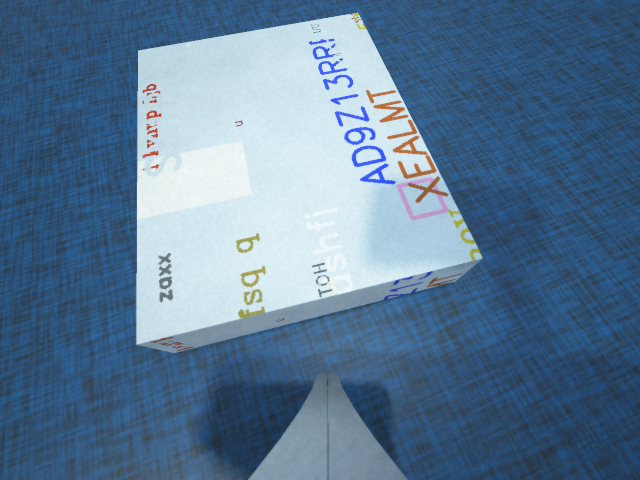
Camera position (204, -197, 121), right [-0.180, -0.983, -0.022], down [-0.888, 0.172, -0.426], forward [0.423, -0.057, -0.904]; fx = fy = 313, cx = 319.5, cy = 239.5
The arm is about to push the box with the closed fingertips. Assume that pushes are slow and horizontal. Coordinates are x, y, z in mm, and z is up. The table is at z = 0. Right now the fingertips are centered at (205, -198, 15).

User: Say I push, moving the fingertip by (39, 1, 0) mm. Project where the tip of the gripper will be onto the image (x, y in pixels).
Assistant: (304, 266)

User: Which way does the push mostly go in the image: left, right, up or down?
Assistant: up

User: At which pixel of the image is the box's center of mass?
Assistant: (281, 155)

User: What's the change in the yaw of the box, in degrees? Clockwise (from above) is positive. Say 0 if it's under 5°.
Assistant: 0

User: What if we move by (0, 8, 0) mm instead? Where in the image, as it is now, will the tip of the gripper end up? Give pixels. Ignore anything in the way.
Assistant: (302, 387)

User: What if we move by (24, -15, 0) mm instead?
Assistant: (358, 298)

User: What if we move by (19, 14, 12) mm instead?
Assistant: (270, 321)

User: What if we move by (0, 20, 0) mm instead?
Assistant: (264, 394)
